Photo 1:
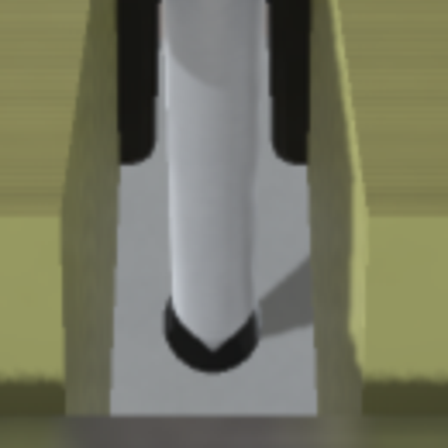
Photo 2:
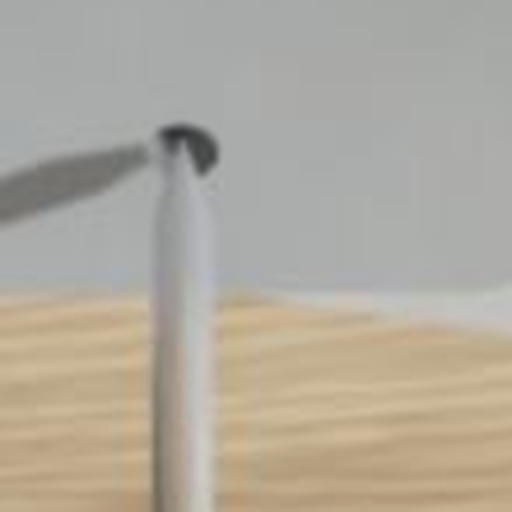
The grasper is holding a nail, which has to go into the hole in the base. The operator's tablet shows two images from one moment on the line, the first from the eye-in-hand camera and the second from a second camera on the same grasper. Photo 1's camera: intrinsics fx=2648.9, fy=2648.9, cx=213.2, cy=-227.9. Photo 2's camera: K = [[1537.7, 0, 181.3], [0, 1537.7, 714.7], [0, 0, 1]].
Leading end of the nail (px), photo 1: (213, 344)
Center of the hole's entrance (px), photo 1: (212, 322)
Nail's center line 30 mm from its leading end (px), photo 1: (213, 85)
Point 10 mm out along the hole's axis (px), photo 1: (218, 301)
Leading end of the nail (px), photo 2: (181, 142)
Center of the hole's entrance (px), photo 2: (182, 152)
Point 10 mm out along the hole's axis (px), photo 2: (177, 261)
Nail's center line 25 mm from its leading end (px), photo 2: (181, 480)
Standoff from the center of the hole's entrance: 0 mm
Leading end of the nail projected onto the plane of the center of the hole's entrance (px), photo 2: (181, 140)
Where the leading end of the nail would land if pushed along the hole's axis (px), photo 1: (213, 345)

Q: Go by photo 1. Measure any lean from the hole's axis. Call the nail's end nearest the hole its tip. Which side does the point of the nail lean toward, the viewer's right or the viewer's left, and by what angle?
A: The viewer's right, 2°

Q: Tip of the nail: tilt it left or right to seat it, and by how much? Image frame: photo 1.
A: Left by 2°

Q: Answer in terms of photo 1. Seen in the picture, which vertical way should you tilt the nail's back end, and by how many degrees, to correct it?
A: Down, 17°

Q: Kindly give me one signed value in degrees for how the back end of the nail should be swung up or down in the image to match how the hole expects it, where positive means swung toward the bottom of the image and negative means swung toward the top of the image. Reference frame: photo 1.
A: +17°

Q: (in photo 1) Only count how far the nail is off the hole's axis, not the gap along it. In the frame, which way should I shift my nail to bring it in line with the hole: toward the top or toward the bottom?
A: top

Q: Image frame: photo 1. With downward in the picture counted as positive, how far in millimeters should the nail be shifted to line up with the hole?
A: -1 mm

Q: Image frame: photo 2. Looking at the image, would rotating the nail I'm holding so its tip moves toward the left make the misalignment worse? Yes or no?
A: Yes

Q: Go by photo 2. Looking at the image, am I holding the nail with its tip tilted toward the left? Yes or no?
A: Yes
